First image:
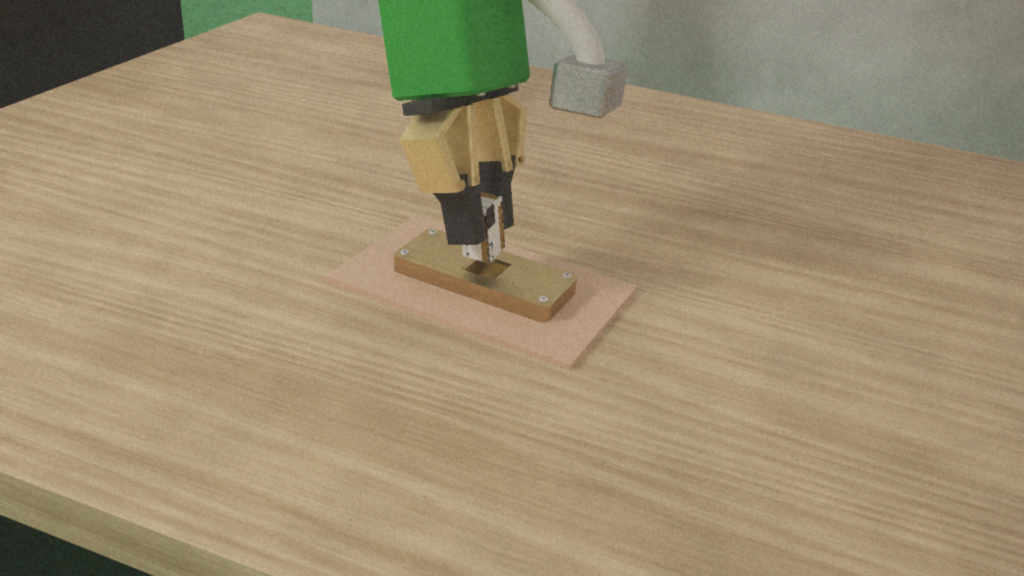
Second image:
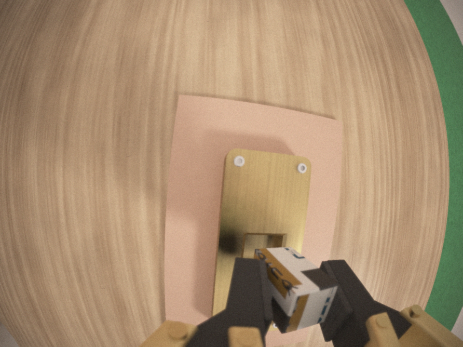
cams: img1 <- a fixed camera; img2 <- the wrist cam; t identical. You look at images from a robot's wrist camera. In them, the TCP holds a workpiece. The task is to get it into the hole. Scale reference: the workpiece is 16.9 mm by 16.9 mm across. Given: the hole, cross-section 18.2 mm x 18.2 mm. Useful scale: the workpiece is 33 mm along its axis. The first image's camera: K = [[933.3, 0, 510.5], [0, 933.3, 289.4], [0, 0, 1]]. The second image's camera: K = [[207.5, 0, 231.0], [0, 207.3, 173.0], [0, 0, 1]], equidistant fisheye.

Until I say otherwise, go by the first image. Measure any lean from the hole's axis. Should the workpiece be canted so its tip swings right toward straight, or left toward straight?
Left
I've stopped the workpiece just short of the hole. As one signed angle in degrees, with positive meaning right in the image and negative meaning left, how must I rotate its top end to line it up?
7°
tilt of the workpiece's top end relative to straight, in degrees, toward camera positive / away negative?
+5°
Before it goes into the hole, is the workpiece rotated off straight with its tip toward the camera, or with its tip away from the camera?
It's rotated with its tip away from the camera.
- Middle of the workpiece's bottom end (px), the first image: (484, 252)
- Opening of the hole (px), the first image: (486, 266)
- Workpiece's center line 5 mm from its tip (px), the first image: (483, 244)
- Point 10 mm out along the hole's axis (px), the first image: (487, 250)
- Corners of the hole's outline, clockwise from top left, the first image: (463, 268), (479, 255), (508, 264), (493, 278)
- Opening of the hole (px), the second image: (263, 254)
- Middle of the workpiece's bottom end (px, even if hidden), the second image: (269, 264)
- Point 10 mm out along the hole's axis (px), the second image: (269, 263)
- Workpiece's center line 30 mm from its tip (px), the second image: (307, 305)
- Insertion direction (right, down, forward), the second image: [-0.13, 0.01, 0.99]
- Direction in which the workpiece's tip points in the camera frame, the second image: [-0.25, -0.08, 0.96]
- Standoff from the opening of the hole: 8.5 mm
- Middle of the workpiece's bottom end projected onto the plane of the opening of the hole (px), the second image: (264, 257)
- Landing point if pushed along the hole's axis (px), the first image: (483, 266)
